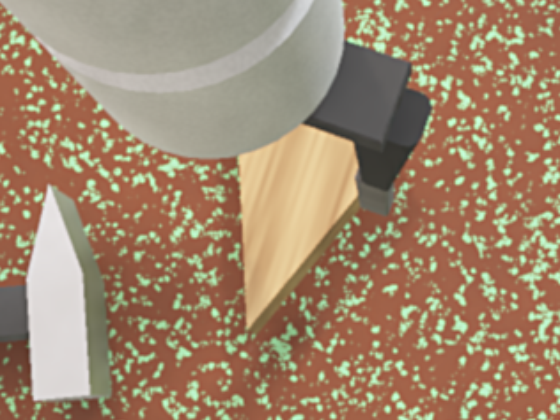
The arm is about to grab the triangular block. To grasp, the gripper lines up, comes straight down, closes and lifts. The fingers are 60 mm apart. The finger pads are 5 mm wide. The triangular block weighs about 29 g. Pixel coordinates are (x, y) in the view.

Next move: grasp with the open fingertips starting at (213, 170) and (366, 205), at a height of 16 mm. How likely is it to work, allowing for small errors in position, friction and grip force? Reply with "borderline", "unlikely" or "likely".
borderline
